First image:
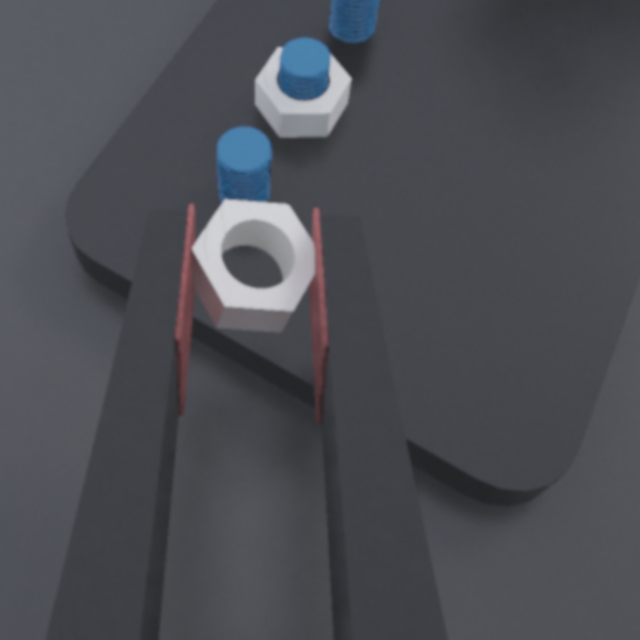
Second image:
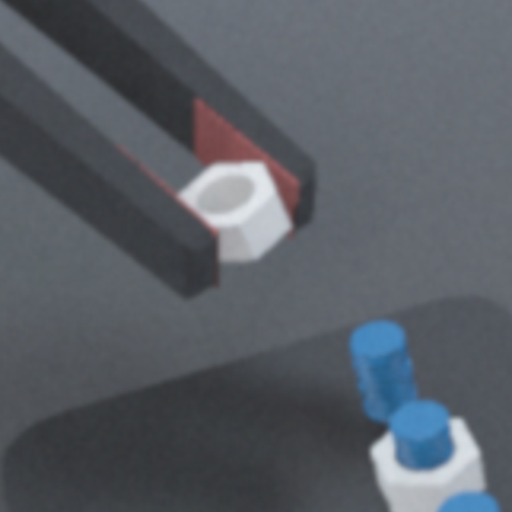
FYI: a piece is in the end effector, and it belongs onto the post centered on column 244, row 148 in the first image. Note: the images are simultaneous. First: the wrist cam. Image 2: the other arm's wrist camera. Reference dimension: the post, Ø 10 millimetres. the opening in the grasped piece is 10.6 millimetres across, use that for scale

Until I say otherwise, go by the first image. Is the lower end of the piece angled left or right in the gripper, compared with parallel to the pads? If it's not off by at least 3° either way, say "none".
left
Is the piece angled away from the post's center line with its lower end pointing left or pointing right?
left
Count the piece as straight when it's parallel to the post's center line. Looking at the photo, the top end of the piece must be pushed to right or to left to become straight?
left
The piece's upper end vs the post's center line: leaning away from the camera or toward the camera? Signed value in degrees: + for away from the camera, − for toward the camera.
-0.8
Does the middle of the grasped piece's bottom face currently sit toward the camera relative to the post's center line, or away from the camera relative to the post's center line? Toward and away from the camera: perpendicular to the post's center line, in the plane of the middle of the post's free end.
toward
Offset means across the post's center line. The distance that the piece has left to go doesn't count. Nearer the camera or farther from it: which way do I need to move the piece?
Farther from it.
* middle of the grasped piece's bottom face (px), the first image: [247, 277]
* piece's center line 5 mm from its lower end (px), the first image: [253, 263]
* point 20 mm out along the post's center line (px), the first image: [244, 80]
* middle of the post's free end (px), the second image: [376, 337]
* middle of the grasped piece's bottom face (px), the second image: [243, 230]
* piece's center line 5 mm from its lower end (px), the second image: [233, 209]
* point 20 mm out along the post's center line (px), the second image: [356, 243]
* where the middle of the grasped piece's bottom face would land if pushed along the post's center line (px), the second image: [257, 282]
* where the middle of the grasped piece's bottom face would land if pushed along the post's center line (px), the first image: [247, 309]
